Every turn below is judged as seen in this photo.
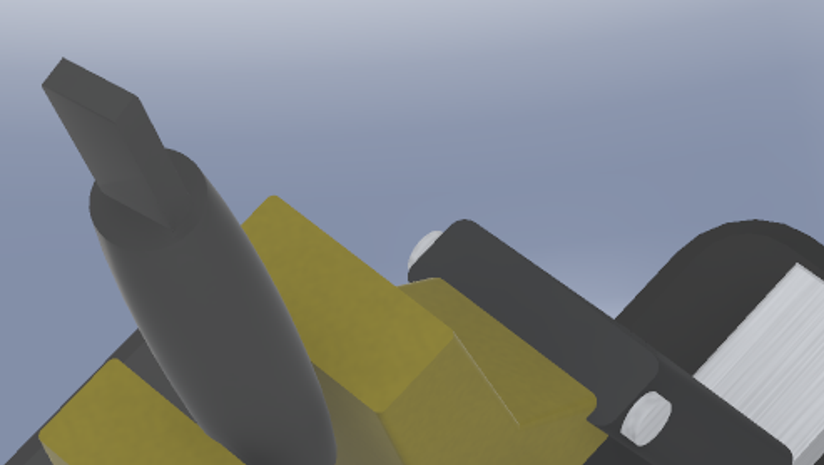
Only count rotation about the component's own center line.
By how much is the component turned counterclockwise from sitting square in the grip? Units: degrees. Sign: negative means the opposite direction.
+9

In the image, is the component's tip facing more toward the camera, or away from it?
toward
